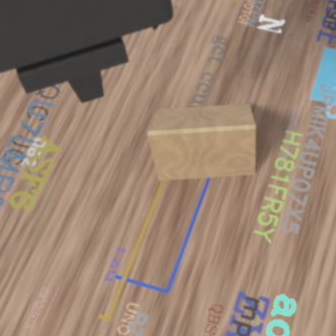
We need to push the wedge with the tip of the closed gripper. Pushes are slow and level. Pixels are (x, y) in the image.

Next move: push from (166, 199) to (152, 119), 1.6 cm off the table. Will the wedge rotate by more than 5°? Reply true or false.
true
